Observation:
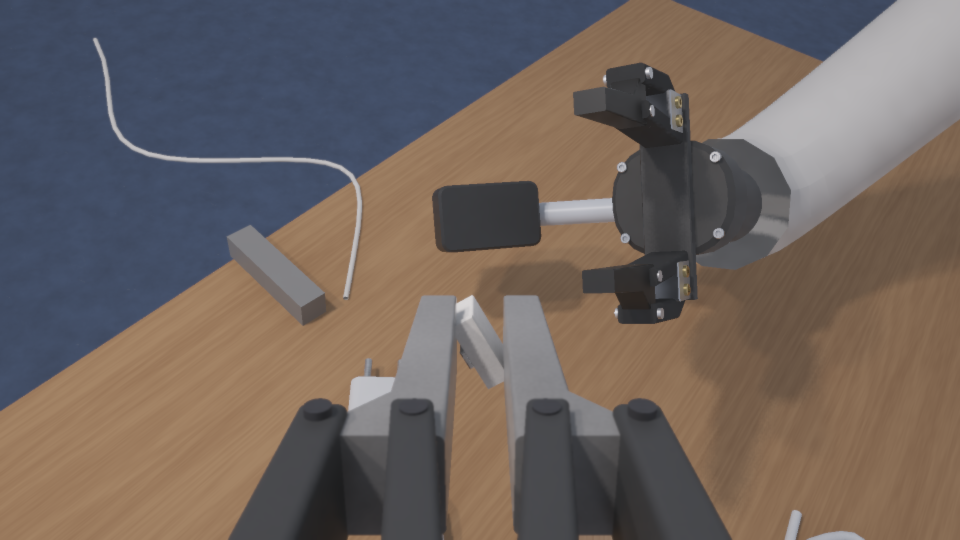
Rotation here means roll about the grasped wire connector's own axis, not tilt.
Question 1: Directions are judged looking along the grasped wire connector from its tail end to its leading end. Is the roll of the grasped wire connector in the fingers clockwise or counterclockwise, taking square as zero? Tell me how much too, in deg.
counterclockwise, 30°
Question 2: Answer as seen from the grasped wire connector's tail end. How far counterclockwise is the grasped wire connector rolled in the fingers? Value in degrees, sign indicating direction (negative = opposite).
30
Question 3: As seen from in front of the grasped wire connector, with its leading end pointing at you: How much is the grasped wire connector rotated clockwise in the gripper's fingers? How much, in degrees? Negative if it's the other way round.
30
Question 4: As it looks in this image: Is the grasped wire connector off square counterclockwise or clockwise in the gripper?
counterclockwise
